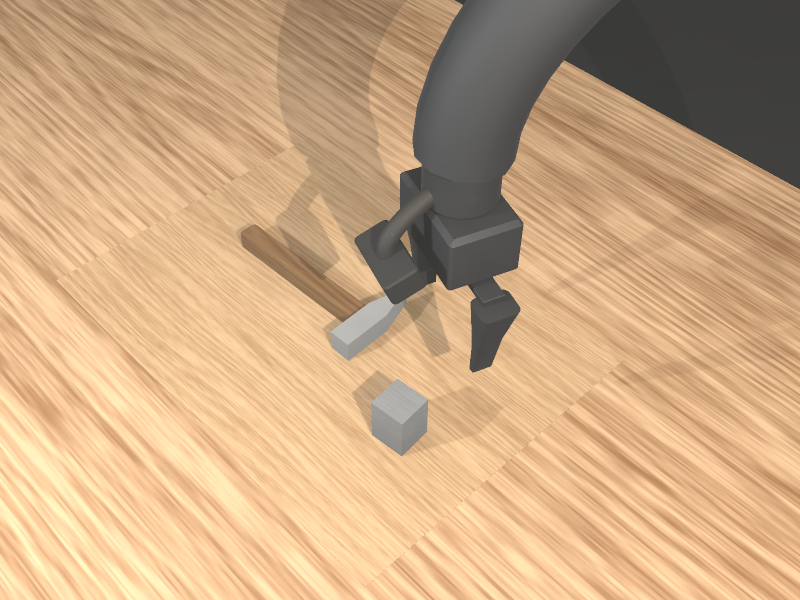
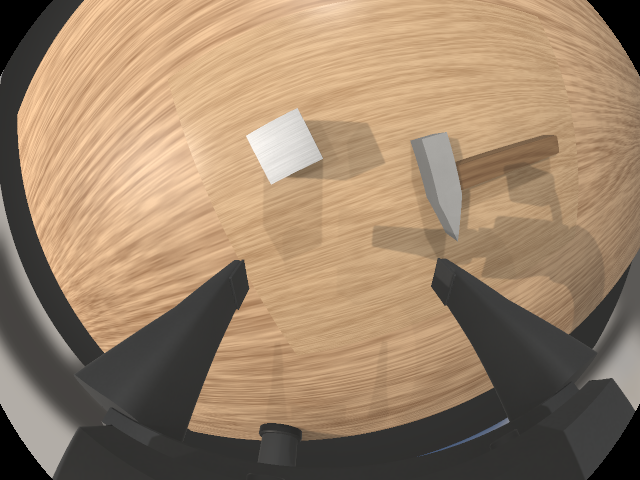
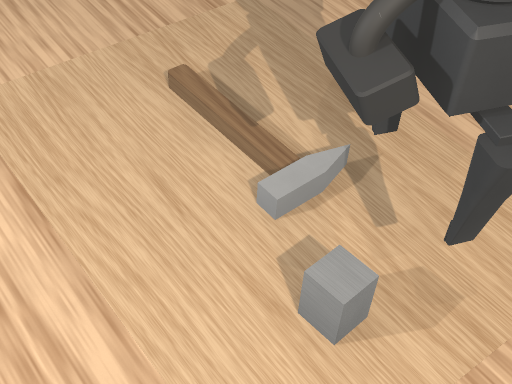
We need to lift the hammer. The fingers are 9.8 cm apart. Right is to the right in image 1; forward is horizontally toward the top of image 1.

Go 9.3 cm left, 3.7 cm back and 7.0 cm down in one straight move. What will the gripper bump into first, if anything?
The solid steel block
